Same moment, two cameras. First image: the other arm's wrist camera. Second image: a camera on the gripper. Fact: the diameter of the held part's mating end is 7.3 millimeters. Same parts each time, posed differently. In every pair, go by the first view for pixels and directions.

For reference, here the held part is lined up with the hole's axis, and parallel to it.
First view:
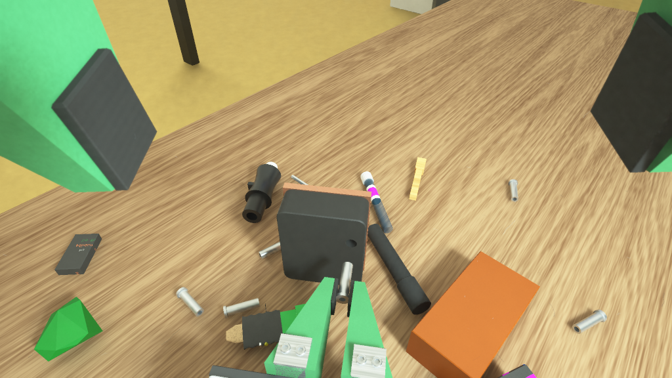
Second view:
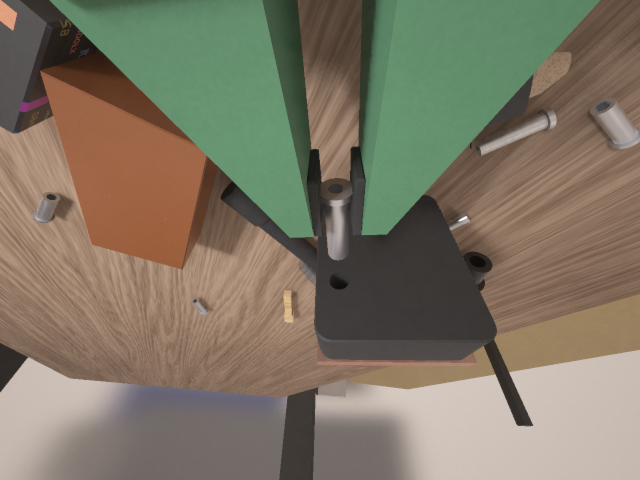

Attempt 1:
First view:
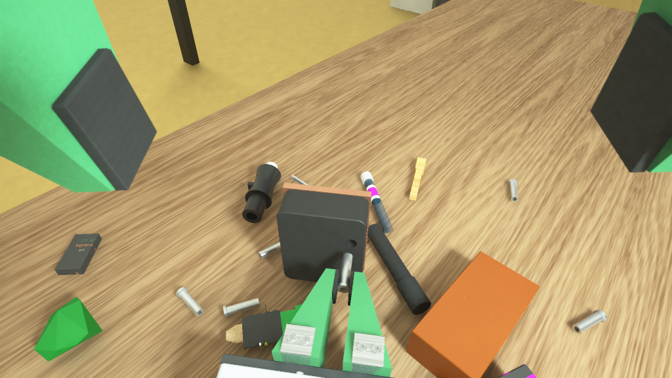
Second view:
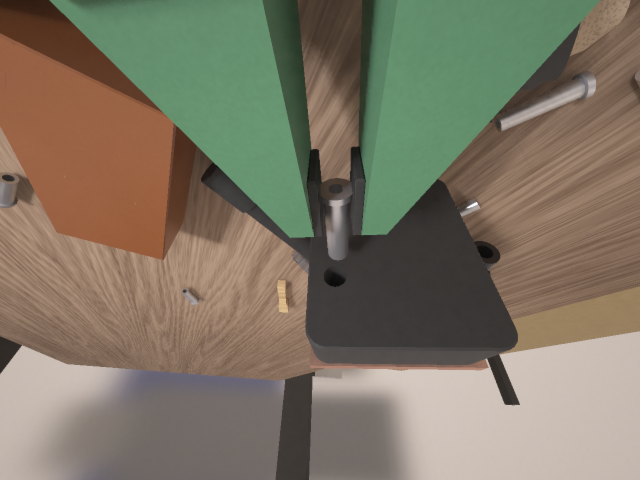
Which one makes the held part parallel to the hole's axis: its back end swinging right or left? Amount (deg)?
left, 1°
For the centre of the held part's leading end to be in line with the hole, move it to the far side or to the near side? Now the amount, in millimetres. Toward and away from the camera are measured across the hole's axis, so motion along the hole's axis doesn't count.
near side, 6.0 mm
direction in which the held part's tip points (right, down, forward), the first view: [0.14, -0.70, 0.70]

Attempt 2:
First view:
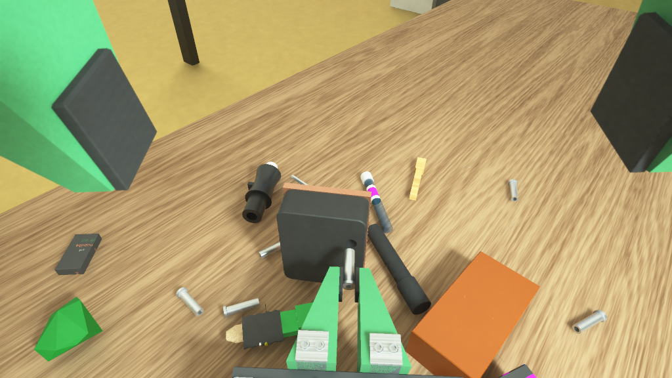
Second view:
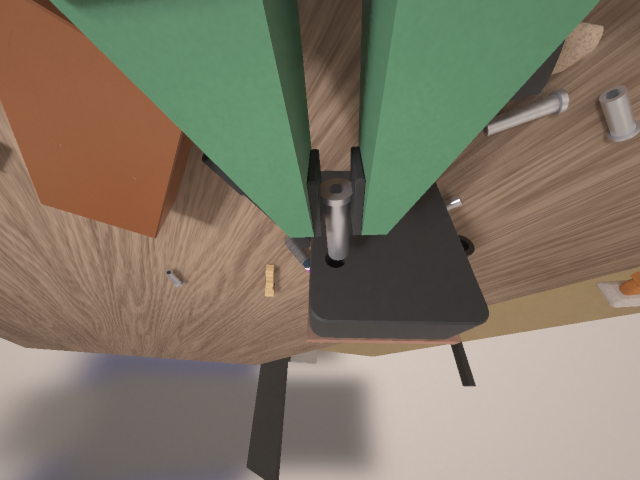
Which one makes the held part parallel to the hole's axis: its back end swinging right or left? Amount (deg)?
left, 7°
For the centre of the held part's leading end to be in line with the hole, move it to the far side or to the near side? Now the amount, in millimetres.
far side, 2.9 mm
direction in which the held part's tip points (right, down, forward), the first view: [0.04, -0.74, 0.67]

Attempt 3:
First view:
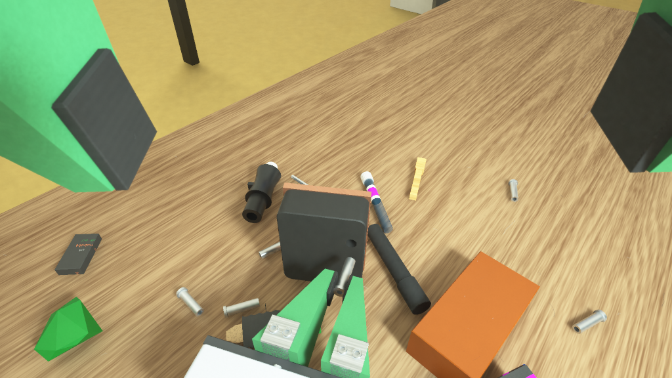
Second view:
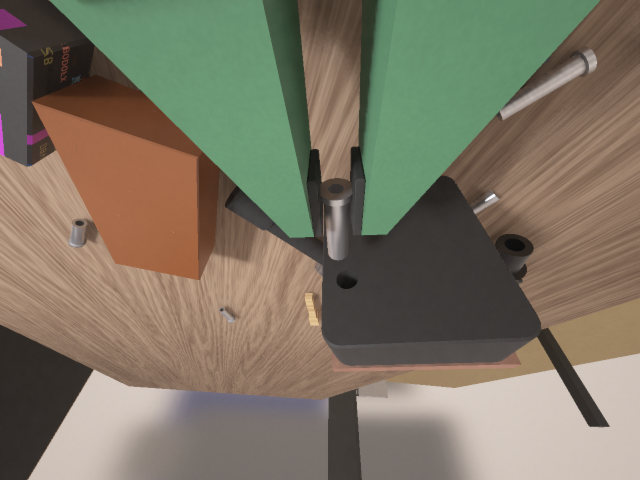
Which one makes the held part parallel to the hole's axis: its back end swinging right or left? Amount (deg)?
right, 9°
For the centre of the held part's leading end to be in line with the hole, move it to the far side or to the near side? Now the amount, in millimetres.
near side, 3.9 mm
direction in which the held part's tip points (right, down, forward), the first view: [0.29, -0.63, 0.72]
